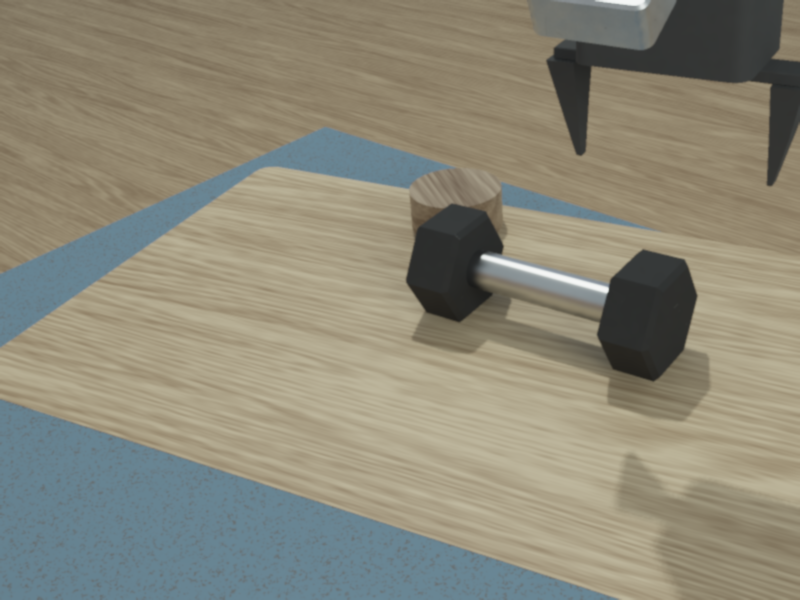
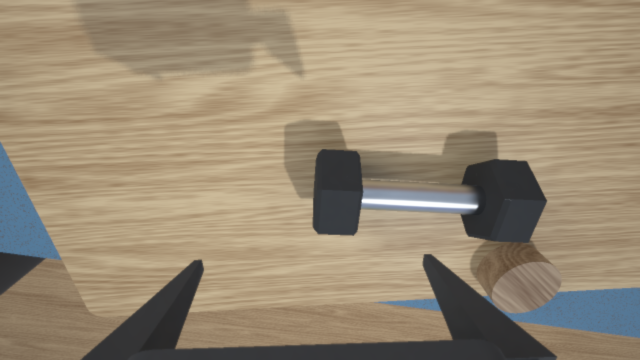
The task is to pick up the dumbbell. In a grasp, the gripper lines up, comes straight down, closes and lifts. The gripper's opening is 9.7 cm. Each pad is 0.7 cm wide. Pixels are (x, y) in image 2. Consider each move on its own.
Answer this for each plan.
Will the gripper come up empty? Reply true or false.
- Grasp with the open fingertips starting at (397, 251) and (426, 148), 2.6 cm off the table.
false
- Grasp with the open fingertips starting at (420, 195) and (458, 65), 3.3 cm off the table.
true
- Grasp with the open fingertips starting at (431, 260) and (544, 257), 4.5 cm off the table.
true
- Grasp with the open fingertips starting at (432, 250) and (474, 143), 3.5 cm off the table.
true
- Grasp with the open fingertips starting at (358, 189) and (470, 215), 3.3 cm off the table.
true
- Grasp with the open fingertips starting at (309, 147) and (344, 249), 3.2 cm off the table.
true
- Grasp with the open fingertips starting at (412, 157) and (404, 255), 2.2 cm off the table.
false
